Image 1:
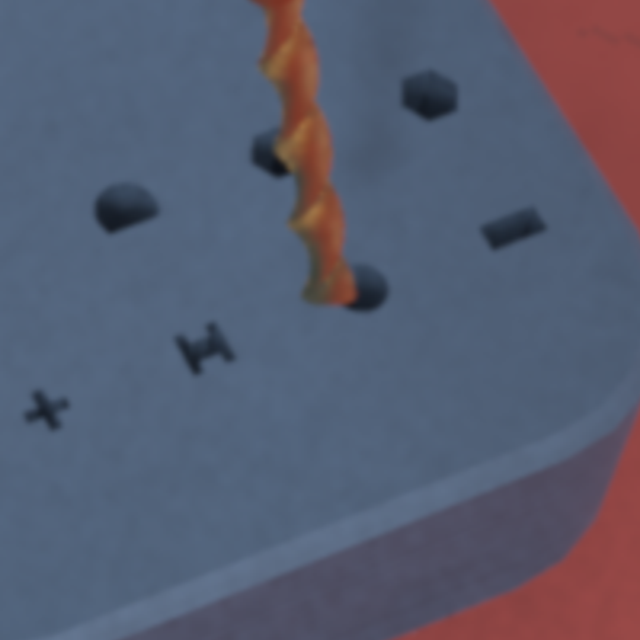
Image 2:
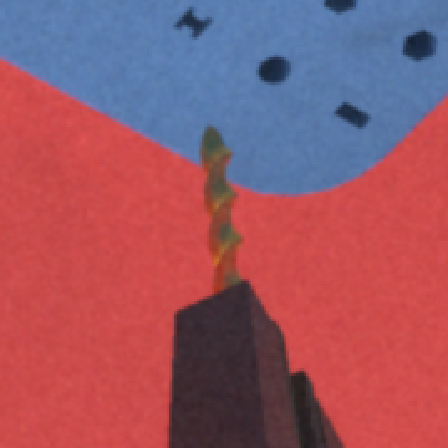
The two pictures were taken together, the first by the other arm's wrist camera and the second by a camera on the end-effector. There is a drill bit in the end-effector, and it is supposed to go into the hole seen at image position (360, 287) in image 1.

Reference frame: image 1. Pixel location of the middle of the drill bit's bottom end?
(328, 295)
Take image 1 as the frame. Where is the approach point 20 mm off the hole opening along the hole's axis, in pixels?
(405, 113)
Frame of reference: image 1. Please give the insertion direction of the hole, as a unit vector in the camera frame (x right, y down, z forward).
[0.02, 0.53, 0.85]
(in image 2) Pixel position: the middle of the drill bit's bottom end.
(214, 139)
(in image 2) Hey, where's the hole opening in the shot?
(274, 70)
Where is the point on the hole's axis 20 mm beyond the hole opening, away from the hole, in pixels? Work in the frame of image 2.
(308, 196)
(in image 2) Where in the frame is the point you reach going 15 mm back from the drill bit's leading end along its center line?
(223, 216)
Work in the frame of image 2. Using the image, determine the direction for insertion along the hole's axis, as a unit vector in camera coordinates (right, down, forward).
[-0.10, -0.55, 0.83]
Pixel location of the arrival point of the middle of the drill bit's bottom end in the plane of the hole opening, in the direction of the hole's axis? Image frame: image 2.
(200, 74)
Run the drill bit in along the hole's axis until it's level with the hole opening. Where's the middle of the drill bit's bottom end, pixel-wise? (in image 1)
(306, 382)
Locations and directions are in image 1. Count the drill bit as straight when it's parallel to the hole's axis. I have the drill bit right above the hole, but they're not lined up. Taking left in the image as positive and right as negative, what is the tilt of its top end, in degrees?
12°
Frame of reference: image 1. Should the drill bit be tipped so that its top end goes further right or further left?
right
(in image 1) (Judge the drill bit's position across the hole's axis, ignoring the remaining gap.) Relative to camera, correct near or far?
Far
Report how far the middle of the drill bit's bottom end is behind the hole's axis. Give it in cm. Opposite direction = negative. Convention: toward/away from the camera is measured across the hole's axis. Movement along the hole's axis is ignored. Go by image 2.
-0.17
